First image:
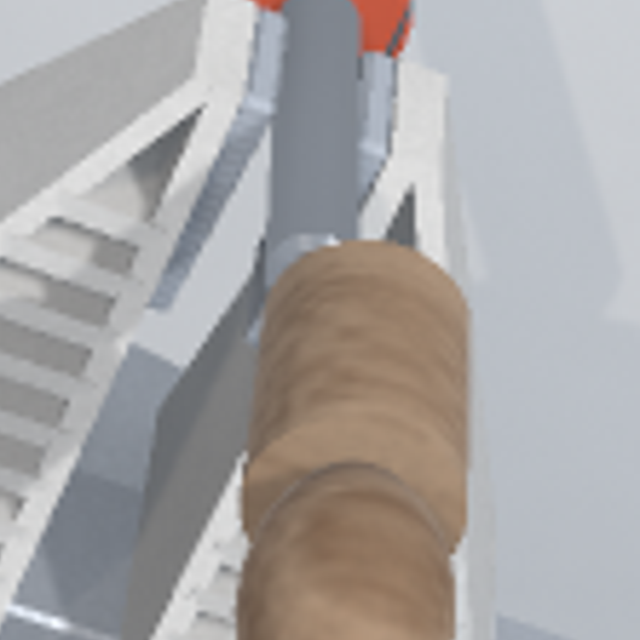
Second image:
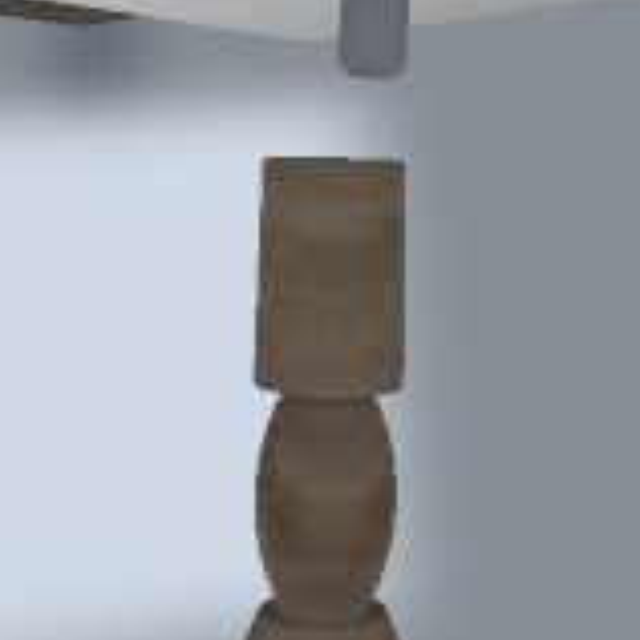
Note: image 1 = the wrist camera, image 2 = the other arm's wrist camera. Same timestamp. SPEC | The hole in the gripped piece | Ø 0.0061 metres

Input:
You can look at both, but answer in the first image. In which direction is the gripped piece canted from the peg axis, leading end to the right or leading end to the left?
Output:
right
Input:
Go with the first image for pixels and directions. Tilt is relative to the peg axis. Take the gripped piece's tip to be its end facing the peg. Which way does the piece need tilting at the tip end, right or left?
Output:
Left
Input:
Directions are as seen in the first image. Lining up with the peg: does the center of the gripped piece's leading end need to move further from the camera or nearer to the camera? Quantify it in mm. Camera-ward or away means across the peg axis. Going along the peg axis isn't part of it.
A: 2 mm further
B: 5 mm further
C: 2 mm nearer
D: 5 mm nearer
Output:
A
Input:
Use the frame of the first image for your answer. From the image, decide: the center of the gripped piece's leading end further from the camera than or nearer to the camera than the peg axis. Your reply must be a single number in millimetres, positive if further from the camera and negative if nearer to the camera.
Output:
-2
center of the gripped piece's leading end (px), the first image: (366, 324)
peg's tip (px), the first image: (311, 280)
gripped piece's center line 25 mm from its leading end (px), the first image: (346, 599)
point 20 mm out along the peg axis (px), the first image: (305, 481)
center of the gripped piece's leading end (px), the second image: (334, 160)
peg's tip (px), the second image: (370, 75)
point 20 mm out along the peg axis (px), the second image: (356, 329)
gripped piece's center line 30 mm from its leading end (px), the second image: (324, 554)
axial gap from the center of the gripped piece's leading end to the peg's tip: 7 mm
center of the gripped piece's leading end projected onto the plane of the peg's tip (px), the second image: (339, 77)
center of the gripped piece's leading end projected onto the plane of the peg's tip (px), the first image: (366, 259)
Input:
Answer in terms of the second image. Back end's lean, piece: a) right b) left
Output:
a
